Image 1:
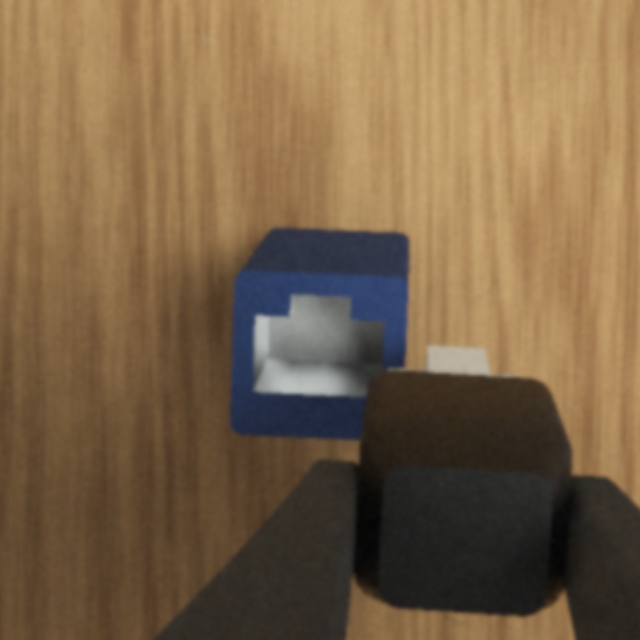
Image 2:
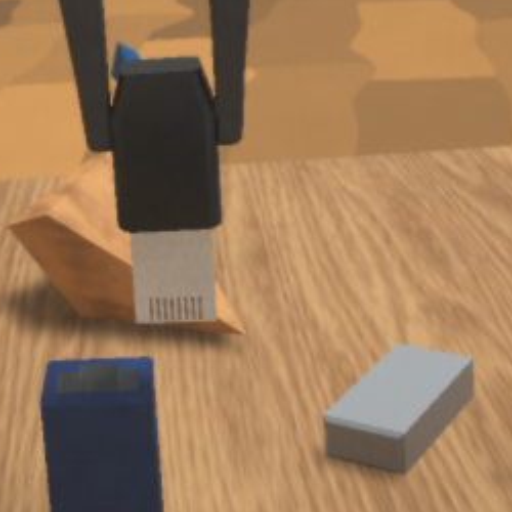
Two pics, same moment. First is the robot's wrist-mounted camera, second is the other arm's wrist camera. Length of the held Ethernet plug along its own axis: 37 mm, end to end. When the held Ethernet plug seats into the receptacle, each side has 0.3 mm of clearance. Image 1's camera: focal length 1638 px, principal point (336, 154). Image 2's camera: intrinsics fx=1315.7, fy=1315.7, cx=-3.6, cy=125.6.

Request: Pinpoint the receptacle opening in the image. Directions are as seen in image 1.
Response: (318, 356)

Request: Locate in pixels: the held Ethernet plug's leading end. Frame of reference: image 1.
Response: (452, 407)

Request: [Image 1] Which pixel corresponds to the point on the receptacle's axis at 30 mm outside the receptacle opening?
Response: (295, 435)

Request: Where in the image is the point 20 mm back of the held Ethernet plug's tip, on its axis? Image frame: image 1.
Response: (458, 469)

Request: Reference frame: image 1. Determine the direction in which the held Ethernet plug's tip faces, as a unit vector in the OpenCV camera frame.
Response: [0.05, -0.08, 1.00]

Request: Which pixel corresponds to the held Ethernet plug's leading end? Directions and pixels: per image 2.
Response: (176, 314)

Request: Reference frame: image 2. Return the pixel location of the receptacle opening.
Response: (97, 380)

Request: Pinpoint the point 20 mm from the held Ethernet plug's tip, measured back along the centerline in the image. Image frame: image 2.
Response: (167, 184)

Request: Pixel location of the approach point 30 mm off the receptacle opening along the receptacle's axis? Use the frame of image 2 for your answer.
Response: (81, 192)

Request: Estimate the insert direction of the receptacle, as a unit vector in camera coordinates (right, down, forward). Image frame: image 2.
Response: [0.10, 0.96, 0.25]

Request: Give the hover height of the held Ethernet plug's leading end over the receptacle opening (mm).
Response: 11.0

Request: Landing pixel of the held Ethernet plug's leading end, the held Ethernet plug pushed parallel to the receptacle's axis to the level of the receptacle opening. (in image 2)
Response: (181, 382)

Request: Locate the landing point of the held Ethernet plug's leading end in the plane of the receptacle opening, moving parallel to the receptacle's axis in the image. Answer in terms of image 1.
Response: (450, 380)

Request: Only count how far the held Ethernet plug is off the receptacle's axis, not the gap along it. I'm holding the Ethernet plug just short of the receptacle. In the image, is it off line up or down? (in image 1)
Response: down

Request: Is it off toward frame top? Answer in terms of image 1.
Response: No
